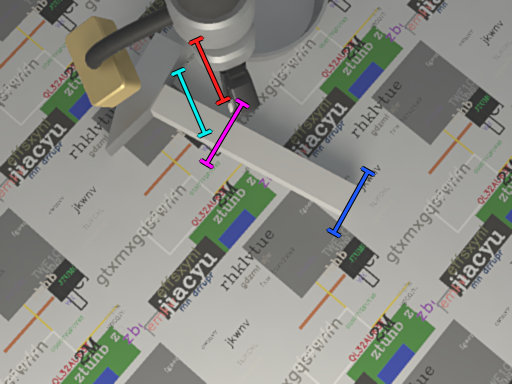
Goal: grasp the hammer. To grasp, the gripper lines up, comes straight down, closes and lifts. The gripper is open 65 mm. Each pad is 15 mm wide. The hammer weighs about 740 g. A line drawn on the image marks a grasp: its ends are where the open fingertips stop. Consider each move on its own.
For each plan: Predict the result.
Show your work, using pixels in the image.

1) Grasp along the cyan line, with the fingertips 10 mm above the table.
Open fingertips: [178, 71] and [204, 133]
Way in: a finger hits the hammer at [169, 67].
Answer: A finger hits the hammer on the way in.

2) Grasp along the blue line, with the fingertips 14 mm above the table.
Open fingertips: [333, 232] and [367, 171]
Way in: clear.
The fingers overlap it by 9 mm from their tips.
Width at the pads: 27 mm
Once gripped, the pads press on it head-on.
Weight: about 740 g
Center of mass: [157, 94], 203 mm horizontally from the middle of where it's gripped
That's more twist than the pads can resist.
Answer: It swings in the fingers, since they grip too far from its center of mass.
